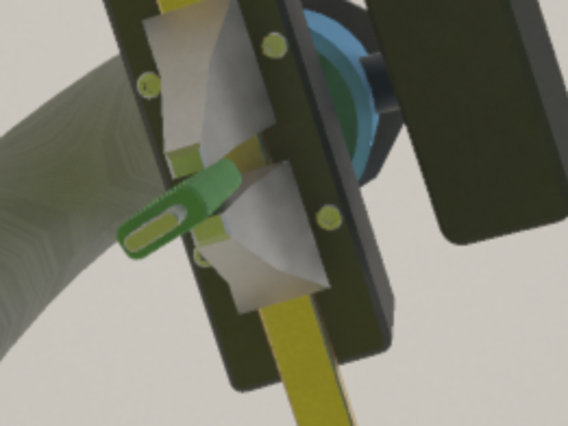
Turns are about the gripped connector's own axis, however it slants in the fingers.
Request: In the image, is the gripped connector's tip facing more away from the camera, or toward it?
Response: Toward

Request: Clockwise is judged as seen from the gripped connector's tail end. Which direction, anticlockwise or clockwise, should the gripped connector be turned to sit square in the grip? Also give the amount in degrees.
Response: Anticlockwise, 15°

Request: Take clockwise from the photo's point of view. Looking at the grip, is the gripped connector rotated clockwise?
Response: No
